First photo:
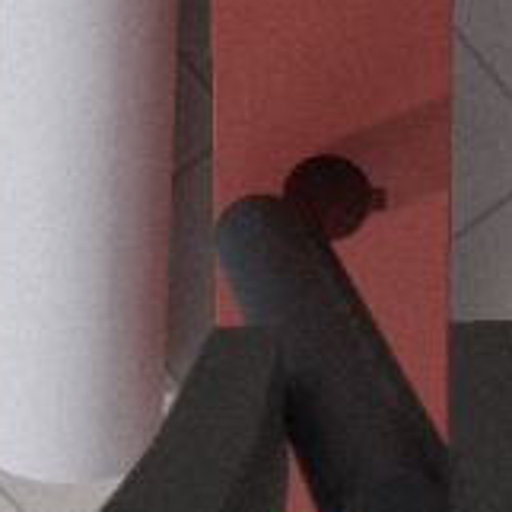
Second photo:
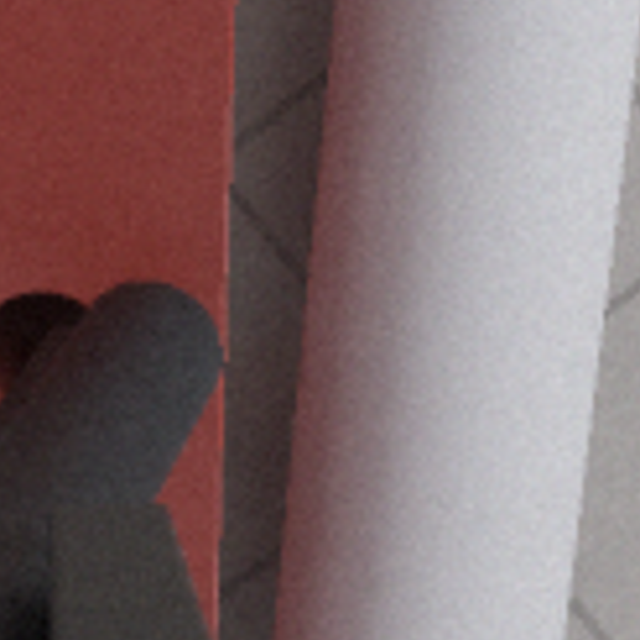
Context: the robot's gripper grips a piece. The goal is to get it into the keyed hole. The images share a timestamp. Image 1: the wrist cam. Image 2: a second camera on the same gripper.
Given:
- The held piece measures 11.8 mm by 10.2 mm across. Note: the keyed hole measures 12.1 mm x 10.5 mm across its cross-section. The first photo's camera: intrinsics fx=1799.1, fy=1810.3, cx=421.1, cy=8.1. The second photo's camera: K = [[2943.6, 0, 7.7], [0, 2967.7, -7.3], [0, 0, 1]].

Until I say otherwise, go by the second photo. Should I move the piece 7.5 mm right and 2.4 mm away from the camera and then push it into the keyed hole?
No. That move goes the wrong way. Swing the piece's rear end 15 degrees right, pivoting on its tip. Turn it 2 degrees clockwise, as seen from its rear end. Move the piece 7.5 mm left and 2.4 mm away from the camera. Then push it straight in.
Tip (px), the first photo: [258, 236]
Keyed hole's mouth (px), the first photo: [326, 198]
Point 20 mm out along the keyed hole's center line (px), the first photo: [314, 261]
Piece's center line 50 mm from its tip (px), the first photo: [349, 433]
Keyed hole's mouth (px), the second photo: [41, 362]
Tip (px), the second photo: [149, 350]
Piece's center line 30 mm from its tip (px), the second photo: [38, 533]
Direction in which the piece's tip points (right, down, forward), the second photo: [0.26, -0.24, 0.93]
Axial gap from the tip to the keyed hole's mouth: 4.9 mm
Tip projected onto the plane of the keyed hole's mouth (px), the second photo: [147, 324]
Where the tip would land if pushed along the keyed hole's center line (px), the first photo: [262, 221]

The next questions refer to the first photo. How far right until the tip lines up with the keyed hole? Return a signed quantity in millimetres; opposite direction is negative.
+6.5

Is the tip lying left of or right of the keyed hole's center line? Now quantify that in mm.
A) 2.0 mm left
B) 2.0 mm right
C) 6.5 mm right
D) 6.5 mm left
D
